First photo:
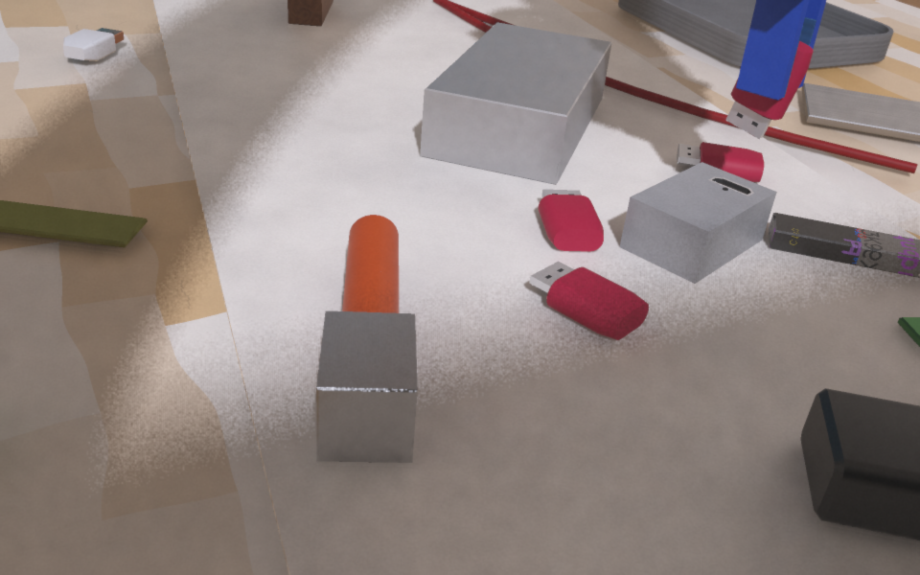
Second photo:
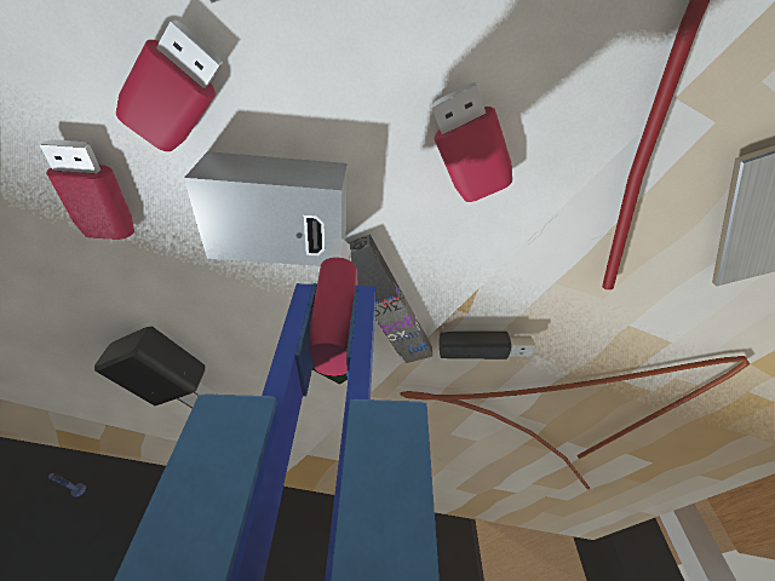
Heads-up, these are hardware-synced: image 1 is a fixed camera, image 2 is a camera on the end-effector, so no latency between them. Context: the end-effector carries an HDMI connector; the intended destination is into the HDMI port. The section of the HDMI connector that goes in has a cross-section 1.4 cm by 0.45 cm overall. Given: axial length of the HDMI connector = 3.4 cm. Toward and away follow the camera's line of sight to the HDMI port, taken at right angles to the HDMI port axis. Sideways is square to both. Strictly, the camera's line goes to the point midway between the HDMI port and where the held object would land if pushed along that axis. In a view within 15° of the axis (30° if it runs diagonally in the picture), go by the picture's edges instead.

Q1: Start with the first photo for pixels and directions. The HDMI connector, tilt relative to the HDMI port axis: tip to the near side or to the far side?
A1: Far side
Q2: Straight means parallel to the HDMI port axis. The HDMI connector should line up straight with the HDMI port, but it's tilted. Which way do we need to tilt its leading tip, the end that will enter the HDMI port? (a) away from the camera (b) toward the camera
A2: b
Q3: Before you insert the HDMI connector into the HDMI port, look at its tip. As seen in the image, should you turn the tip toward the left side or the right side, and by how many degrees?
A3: The right side, 10 degrees
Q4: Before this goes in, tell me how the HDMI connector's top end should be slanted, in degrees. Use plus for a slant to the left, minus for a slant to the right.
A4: +10°
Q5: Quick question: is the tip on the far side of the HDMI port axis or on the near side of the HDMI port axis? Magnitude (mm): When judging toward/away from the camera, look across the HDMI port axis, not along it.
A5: Far side, 12.5 mm
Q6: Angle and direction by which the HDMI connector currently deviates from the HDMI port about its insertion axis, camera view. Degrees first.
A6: 3° counterclockwise
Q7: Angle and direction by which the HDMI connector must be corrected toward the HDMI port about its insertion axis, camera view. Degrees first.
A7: 3° clockwise
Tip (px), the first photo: [744, 128]
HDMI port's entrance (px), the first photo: [732, 185]
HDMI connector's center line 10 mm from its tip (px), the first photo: [757, 103]
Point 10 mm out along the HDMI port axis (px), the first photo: [739, 159]
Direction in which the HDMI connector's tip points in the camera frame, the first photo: [-0.22, 0.74, 0.64]
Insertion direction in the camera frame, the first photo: [-0.08, 0.84, 0.54]
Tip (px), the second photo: [343, 255]
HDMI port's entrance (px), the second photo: [314, 236]
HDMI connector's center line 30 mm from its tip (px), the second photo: [331, 345]
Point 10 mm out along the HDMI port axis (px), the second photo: [310, 254]
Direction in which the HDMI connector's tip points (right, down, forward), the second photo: [0.02, -0.80, 0.60]
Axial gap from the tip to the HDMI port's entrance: 17.0 mm
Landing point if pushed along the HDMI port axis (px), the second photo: [347, 224]
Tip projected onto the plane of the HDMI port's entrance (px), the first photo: [733, 171]
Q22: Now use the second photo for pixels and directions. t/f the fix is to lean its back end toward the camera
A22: true
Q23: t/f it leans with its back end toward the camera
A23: false
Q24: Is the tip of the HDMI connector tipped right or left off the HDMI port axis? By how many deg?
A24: Left, 2°
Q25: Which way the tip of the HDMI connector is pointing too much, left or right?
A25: It points too much to the left.
